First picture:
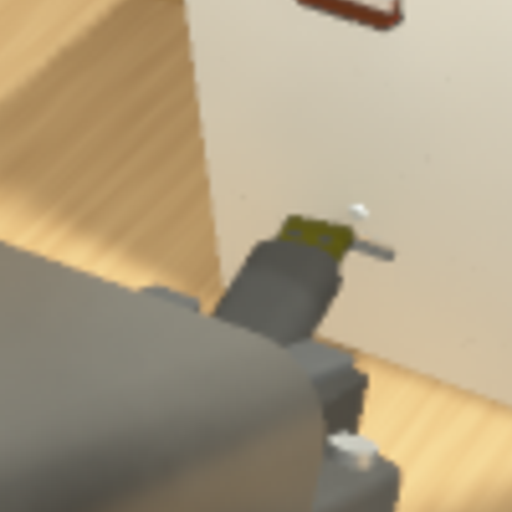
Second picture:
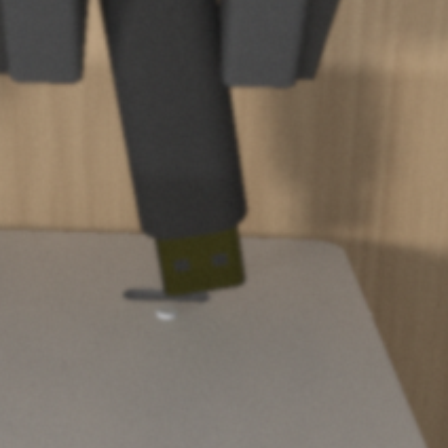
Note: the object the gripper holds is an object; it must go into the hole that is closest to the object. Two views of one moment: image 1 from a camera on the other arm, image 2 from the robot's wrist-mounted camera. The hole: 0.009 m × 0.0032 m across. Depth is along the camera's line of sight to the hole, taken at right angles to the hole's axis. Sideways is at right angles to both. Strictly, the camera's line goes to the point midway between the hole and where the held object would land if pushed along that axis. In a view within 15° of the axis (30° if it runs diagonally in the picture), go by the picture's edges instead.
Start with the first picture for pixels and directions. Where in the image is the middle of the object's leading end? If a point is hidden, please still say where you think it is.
[321, 227]
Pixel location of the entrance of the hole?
[361, 242]
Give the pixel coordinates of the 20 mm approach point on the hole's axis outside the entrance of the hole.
[259, 348]
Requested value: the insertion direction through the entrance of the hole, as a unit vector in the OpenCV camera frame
[0.44, -0.58, 0.68]
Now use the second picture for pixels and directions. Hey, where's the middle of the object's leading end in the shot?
[205, 288]
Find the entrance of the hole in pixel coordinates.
[166, 295]
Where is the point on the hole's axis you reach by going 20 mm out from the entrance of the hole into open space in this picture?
[175, 101]
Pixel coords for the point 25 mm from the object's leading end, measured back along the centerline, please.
[164, 38]
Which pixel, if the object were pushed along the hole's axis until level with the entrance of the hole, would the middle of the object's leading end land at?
[204, 305]
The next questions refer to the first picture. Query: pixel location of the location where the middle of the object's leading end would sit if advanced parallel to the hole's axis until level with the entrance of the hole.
[331, 217]
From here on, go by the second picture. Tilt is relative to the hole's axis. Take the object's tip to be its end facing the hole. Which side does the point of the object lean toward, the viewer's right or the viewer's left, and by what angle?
The viewer's right, 11.6°
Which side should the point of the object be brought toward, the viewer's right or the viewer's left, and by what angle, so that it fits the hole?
The viewer's left, 11.6°
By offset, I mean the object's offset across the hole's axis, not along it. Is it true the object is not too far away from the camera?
Yes
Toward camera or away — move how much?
2.0 mm away from the camera.
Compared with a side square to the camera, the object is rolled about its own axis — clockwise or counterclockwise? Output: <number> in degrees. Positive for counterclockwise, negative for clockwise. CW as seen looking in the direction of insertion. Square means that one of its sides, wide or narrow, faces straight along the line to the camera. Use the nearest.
-1.7
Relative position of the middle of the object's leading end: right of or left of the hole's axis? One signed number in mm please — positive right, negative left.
3.8
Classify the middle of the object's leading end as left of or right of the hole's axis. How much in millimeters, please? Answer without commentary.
Right, 3.8 mm
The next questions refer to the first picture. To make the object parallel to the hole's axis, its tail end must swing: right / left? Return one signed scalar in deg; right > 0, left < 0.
-9.2
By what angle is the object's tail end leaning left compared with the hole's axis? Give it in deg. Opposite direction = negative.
-9.2
